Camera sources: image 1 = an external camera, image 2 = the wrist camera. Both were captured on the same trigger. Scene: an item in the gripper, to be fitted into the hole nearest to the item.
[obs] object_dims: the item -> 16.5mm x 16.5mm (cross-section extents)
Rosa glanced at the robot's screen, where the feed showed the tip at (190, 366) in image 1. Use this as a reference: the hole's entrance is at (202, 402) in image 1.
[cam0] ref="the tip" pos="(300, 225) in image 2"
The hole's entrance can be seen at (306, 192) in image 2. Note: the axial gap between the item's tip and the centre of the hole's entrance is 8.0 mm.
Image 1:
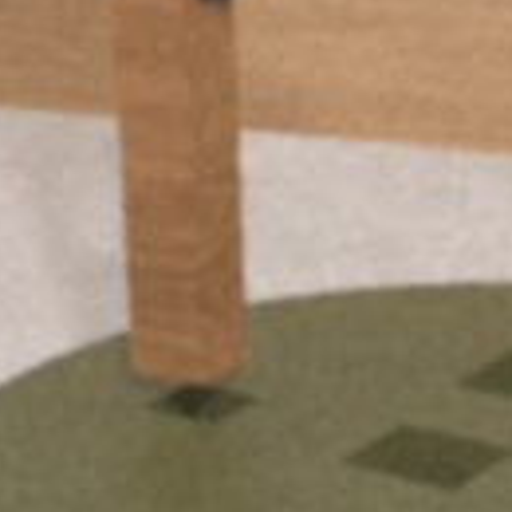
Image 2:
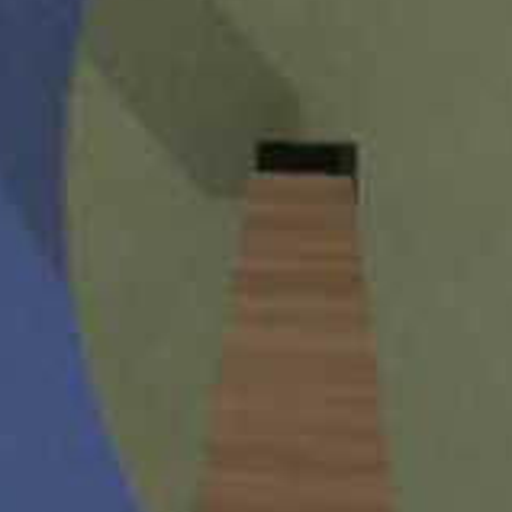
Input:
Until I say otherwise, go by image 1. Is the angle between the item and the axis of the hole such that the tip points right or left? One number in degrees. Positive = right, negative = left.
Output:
+2
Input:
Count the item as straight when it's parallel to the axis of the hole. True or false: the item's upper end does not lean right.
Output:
true
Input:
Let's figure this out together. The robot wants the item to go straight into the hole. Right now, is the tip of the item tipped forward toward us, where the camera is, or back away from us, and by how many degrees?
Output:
Forward toward us, 2 degrees.
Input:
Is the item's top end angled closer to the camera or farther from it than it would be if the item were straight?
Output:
It's angled farther from the camera.
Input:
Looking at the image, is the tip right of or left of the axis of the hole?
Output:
Left
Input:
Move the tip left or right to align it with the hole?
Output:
Right
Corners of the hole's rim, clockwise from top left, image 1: (141, 406), (190, 381), (263, 398), (214, 424)
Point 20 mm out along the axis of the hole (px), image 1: (202, 307)
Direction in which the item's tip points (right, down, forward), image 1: [0.09, 0.95, 0.31]
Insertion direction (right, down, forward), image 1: [0.05, 0.94, 0.35]
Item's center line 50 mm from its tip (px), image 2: (296, 418)
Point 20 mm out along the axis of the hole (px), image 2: (313, 244)
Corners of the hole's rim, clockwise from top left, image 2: (256, 141), (357, 142), (357, 243), (256, 241)
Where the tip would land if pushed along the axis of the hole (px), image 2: (298, 205)
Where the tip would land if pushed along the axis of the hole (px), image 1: (190, 404)
